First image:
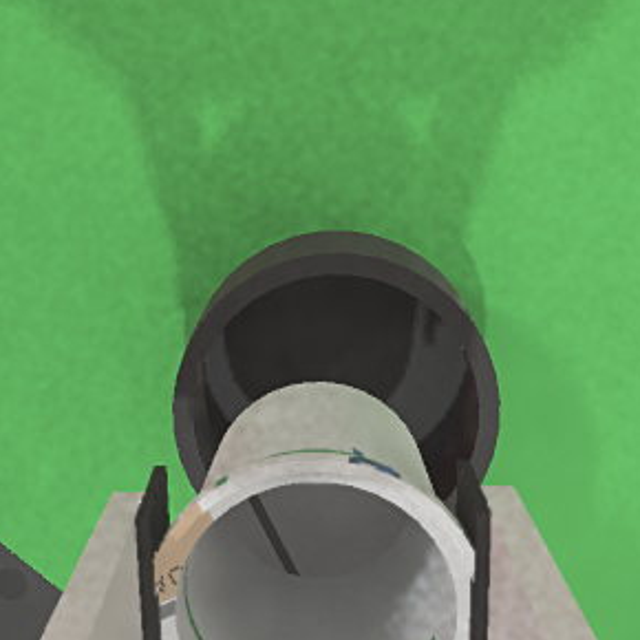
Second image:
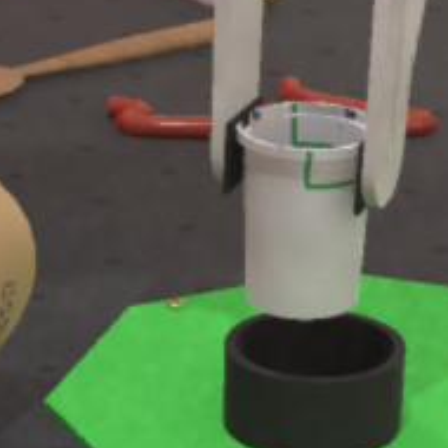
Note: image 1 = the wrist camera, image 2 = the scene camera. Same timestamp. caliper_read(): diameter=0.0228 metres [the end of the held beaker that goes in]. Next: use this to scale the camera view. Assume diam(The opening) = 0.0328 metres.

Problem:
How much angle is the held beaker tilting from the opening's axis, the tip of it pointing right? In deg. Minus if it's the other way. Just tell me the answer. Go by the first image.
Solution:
0

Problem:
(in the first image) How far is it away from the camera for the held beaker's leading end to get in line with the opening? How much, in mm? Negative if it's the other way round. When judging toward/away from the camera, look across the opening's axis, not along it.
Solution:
-4.1

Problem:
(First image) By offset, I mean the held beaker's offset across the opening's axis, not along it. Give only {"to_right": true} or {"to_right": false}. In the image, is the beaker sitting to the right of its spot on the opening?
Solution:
{"to_right": false}

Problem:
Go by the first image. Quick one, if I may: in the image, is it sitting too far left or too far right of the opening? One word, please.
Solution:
left
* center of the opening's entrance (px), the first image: [335, 417]
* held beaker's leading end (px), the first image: [317, 485]
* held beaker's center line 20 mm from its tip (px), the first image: [316, 554]
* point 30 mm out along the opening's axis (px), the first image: [337, 505]
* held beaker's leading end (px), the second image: [301, 296]
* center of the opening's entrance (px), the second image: [315, 344]
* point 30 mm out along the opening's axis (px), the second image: [321, 206]
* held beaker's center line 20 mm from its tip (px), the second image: [305, 202]
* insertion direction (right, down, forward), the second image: [-0.01, 0.86, 0.52]
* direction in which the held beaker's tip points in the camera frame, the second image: [-0.01, 0.86, 0.52]
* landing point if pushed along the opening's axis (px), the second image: [299, 350]
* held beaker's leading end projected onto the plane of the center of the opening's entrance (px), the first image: [318, 452]
